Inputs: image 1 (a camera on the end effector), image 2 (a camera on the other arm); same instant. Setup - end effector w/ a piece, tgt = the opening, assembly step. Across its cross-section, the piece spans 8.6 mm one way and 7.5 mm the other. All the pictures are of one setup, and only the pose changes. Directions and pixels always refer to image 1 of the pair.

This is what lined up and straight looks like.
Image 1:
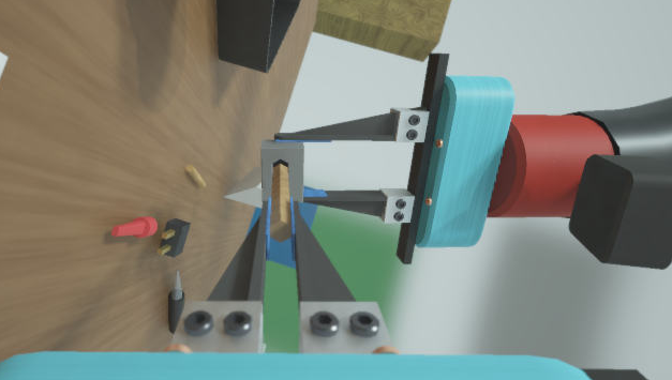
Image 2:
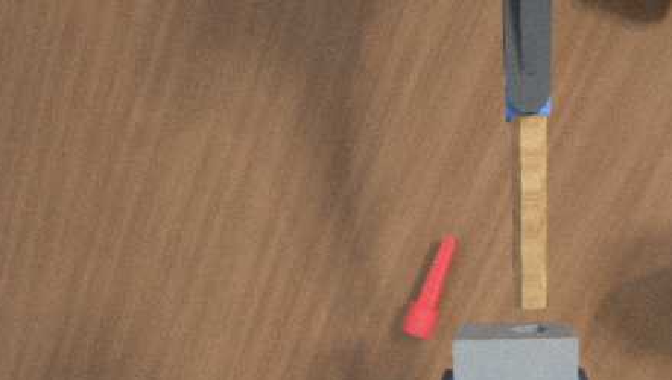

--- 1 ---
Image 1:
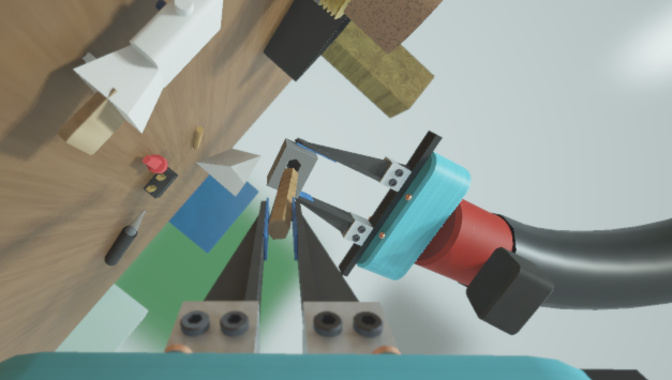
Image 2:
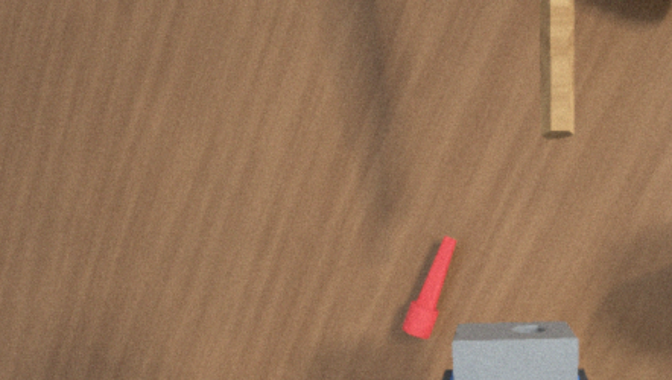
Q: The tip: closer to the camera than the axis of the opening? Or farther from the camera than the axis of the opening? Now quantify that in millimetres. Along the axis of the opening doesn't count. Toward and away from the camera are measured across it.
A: 11.8 mm closer

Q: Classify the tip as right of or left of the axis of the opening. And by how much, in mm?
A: 2.9 mm left

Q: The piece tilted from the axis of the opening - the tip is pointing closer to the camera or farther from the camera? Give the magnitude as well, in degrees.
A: 4 degrees farther

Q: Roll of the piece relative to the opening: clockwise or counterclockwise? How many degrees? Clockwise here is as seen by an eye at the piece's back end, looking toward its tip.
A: 3 degrees counterclockwise

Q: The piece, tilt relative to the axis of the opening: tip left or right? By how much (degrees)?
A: 6 degrees right
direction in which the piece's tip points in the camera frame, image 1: [0.11, -0.32, 0.94]
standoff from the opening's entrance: 48.9 mm

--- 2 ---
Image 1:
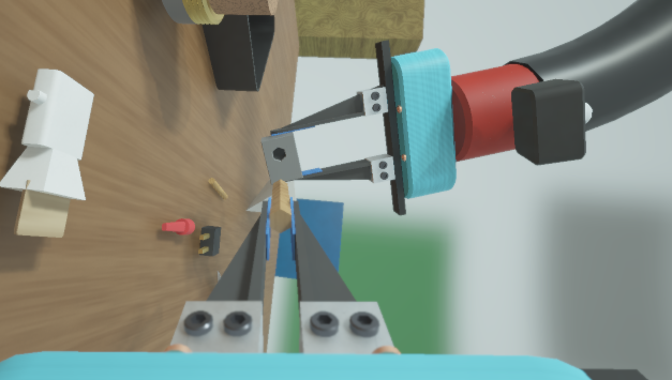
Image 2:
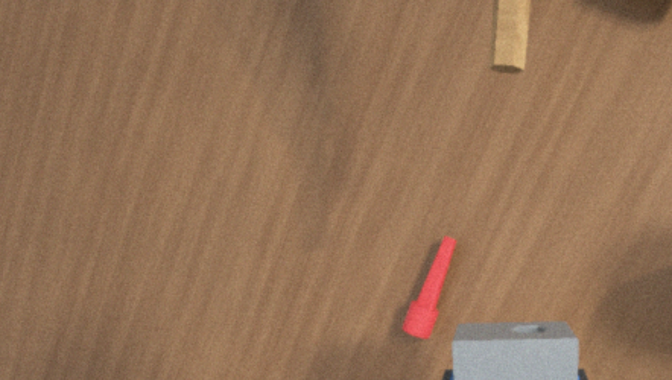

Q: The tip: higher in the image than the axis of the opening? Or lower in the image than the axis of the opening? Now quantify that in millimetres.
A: 5.3 mm lower

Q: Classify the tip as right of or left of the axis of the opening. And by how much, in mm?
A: 0.3 mm right

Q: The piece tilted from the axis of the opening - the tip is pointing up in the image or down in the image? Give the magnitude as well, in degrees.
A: 6 degrees down

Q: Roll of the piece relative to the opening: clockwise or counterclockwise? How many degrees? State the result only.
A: 12 degrees clockwise

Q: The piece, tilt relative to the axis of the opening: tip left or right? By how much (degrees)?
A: 1 degree right
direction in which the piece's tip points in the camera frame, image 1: [0.03, -0.18, 0.98]
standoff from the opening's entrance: 62.5 mm

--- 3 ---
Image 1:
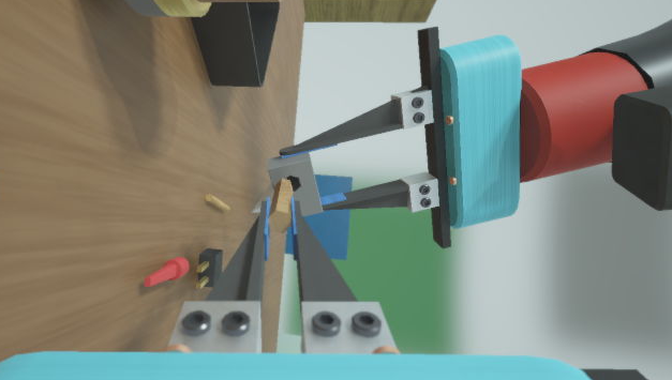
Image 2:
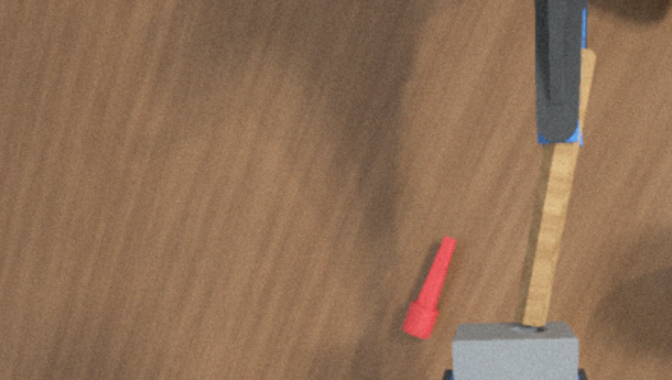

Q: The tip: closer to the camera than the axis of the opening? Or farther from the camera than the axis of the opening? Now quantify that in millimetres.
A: 0.5 mm farther

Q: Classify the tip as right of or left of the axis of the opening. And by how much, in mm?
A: 3.9 mm left

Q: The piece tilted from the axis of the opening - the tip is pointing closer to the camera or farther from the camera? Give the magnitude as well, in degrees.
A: 10 degrees farther

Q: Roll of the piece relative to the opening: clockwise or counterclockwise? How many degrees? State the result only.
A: 2 degrees counterclockwise

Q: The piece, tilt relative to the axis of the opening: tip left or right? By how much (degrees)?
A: 2 degrees right
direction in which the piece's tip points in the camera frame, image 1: [0.06, -0.19, 0.98]
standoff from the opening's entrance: 0.9 mm

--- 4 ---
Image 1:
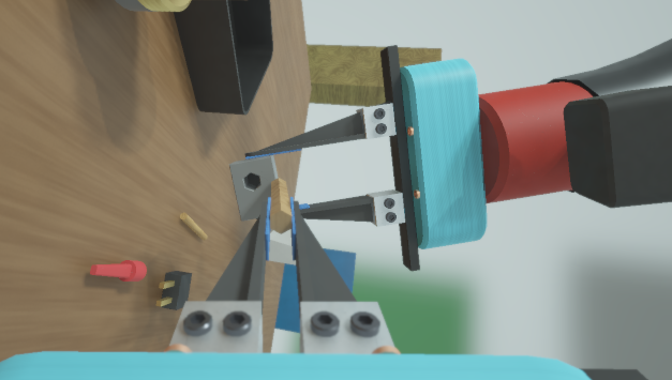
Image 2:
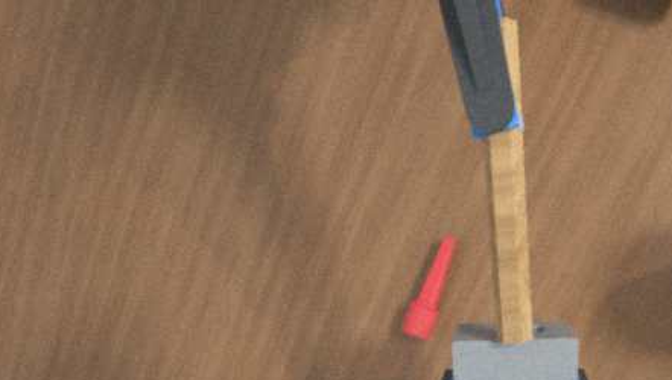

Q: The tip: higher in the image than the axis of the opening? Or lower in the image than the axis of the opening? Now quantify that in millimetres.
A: 1.9 mm lower

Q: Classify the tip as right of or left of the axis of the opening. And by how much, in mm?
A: 13.8 mm right

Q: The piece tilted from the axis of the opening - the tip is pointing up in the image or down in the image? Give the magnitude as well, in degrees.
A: 2 degrees up

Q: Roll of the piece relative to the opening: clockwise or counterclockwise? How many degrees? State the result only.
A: 11 degrees clockwise

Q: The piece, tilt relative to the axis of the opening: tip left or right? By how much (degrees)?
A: 3 degrees left
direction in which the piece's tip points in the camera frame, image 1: [0.01, -0.20, 0.98]
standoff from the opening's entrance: 0.4 mm

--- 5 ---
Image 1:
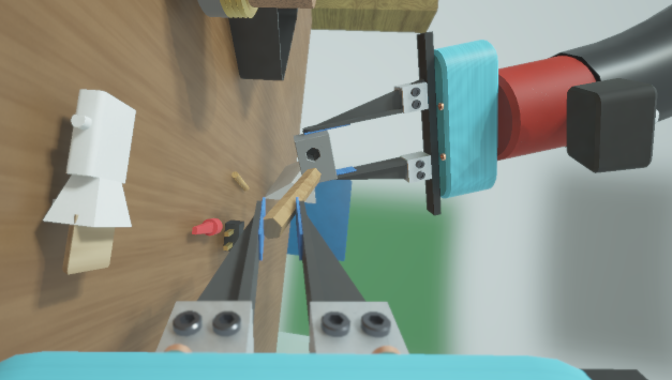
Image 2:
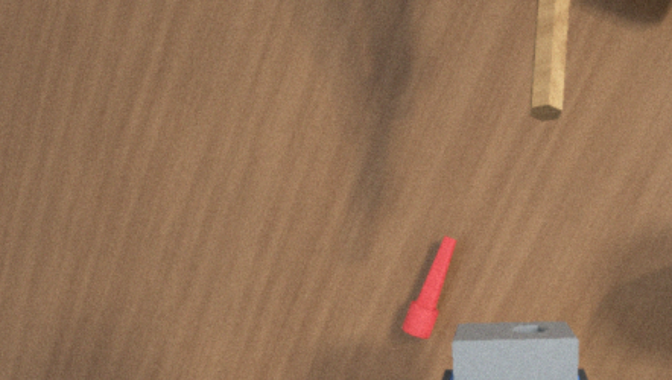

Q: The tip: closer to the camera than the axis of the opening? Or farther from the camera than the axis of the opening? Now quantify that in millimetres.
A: 4.6 mm closer

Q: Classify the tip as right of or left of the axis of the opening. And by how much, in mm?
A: 3.2 mm left

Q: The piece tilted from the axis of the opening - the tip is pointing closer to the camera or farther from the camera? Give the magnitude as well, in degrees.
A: 7 degrees farther

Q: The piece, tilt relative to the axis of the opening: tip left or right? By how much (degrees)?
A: 16 degrees right
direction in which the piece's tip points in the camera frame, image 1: [0.33, -0.31, 0.89]
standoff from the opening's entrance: 53.1 mm
